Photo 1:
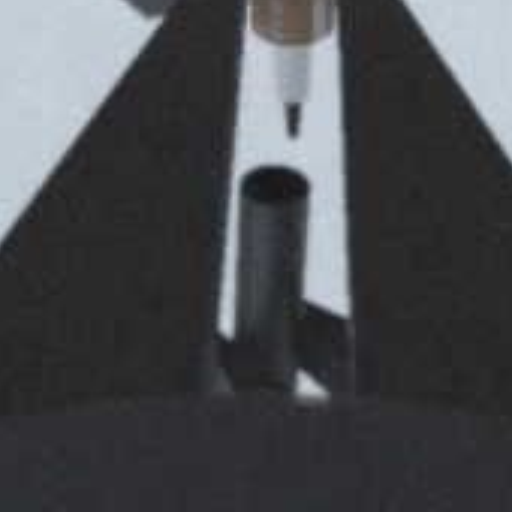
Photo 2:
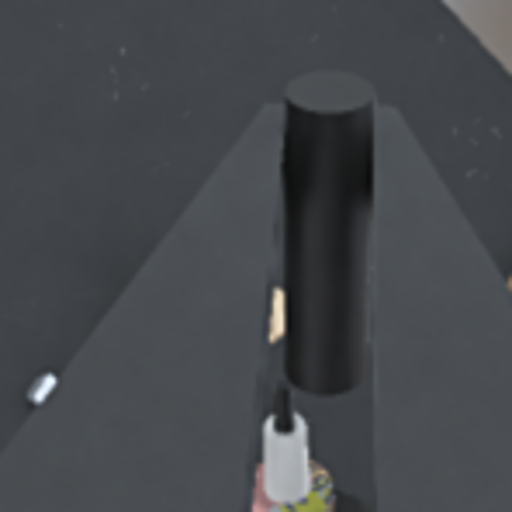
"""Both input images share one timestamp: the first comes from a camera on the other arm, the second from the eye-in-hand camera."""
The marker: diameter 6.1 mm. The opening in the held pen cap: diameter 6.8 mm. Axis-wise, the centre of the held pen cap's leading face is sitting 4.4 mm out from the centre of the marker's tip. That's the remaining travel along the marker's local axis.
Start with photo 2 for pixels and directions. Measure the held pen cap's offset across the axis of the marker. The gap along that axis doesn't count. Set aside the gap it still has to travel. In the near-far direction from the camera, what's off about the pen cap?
It's too near the camera.
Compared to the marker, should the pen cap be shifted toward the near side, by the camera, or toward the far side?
Toward the far side, 3 mm.
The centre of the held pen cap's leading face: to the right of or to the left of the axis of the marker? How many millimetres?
6 mm right
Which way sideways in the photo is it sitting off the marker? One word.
right
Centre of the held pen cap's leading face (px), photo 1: (275, 183)
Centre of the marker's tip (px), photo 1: (293, 135)
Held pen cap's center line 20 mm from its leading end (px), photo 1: (269, 298)
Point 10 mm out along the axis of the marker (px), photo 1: (293, 194)
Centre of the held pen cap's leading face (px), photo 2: (325, 370)
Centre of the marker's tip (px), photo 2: (283, 385)
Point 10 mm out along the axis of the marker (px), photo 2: (280, 323)
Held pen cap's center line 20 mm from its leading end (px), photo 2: (327, 236)
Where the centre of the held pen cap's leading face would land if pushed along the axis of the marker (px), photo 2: (326, 397)
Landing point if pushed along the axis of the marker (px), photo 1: (274, 157)
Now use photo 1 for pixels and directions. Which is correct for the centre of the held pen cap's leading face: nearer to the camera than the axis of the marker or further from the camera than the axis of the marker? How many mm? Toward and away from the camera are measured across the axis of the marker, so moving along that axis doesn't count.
5 mm nearer
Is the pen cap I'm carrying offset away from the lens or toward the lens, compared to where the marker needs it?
It's offset toward the lens.
